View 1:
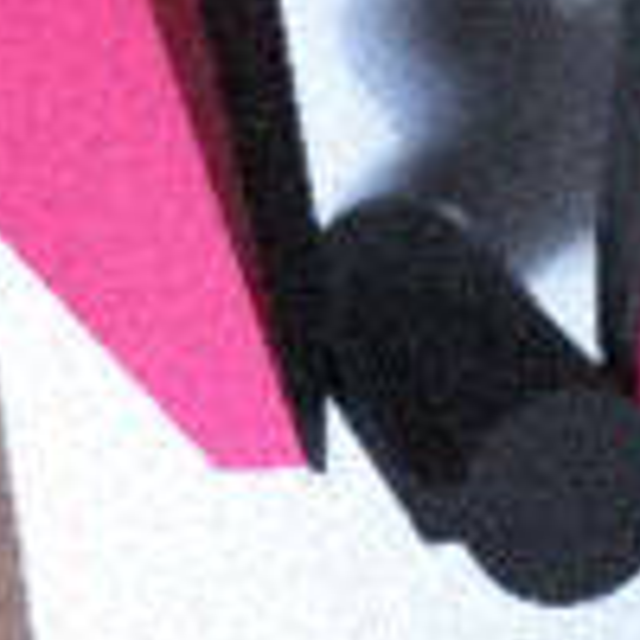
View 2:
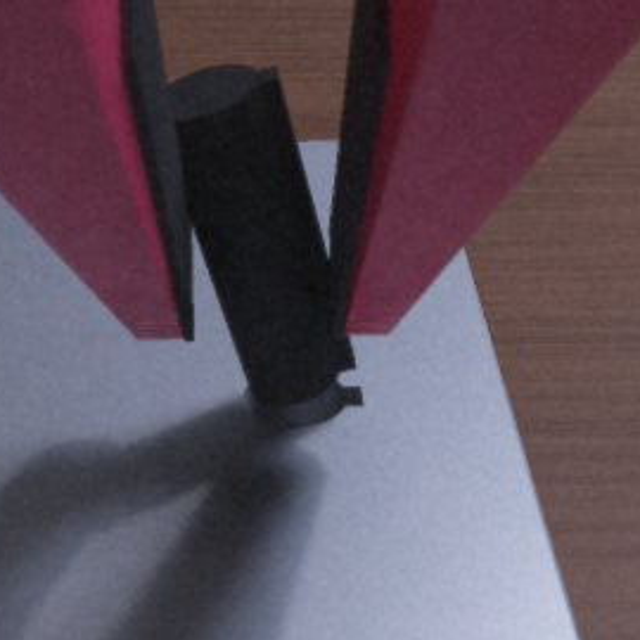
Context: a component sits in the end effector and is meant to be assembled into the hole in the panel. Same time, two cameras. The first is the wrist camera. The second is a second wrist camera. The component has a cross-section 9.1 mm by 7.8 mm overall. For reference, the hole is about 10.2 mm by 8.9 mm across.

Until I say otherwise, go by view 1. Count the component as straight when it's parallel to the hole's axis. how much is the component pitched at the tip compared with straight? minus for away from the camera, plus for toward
-5°
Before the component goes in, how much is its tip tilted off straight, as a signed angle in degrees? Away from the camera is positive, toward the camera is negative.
+5°
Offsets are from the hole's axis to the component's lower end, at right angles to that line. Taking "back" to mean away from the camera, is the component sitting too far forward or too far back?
too far forward
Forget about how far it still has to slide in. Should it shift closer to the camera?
No
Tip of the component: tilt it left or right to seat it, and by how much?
Right by 14°
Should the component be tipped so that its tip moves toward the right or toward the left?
Its tip should move toward the right.
